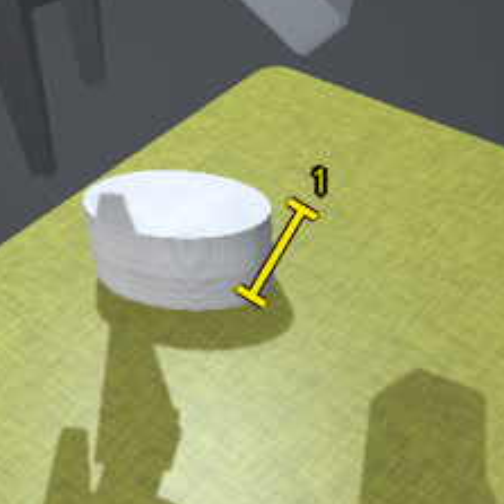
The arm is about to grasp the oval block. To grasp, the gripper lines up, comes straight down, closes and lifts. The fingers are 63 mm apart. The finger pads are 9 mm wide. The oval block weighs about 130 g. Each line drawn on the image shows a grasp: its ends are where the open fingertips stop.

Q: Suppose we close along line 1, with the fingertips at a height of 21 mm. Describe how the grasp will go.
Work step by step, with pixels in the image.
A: Open fingertips: (251, 296) and (302, 209)
Way in: clear.
The fingers overlap it by 22 mm from their tips.
They only catch its edge, so the first finger pushes it aside.
Answer: A finger catches its edge, and pushes it aside.
